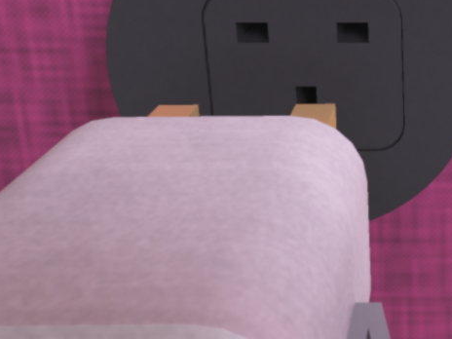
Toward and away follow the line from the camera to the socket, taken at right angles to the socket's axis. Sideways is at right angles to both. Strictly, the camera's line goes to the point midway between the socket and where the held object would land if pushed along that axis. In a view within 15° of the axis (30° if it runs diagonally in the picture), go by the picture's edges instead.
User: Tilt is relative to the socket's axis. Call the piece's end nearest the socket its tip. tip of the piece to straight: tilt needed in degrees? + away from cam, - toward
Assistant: -2°
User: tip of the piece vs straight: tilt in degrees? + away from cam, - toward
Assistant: +2°
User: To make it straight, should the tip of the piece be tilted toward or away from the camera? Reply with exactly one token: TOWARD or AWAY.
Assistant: TOWARD
